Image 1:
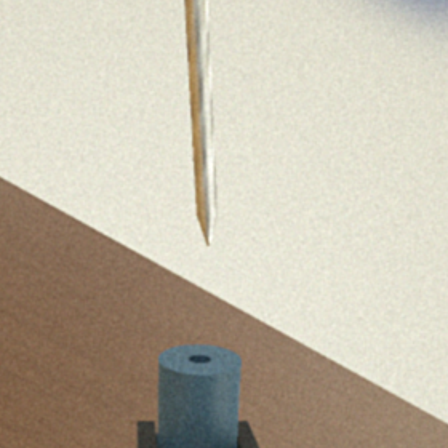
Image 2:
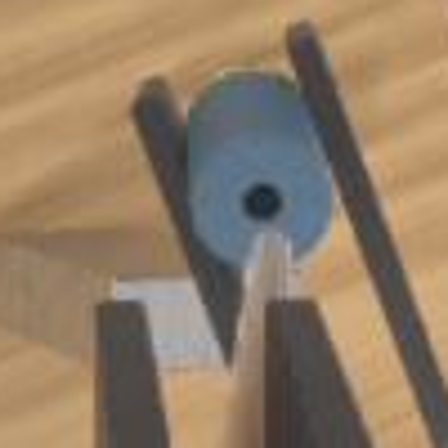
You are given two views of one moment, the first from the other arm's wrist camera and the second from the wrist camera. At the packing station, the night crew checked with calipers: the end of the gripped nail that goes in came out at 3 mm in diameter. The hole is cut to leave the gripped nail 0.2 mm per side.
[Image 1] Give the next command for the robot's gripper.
Swing the gripped nail's tail end 5° to the right, pivoting on its tip. Shift the gripped nail 0.7 mm to the left and 2.3 mm toward the viewer. Then guide it straight in.
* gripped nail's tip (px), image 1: (208, 246)
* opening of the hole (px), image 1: (199, 359)
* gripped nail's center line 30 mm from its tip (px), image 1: (196, 16)
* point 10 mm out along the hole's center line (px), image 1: (202, 293)
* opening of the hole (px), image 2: (262, 202)
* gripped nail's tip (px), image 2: (273, 231)
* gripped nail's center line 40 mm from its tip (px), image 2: (248, 417)
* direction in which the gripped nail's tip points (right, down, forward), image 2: [0.13, -0.27, 0.95]
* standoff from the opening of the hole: 16.3 mm
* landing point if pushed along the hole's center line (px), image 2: (263, 175)
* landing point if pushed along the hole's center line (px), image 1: (204, 353)
